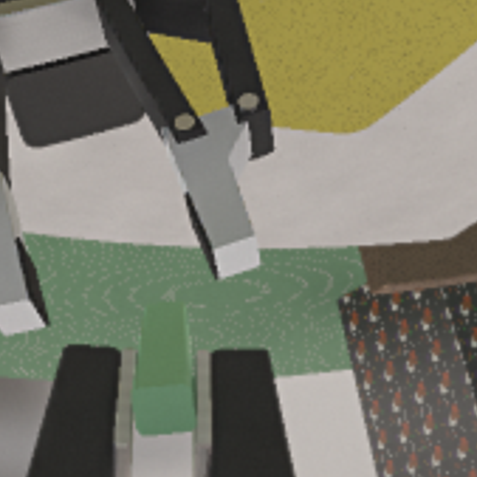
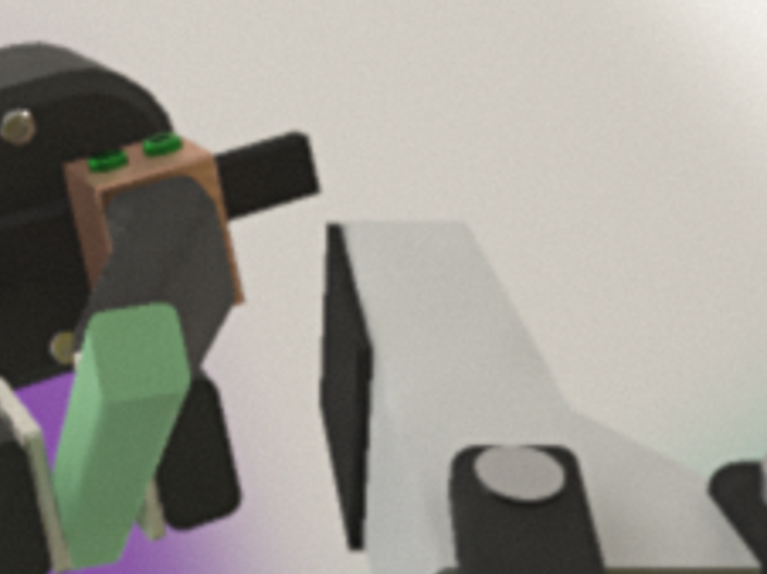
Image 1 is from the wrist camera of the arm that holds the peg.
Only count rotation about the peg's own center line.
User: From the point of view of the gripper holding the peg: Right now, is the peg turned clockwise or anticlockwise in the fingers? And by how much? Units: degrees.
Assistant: 9 degrees anticlockwise
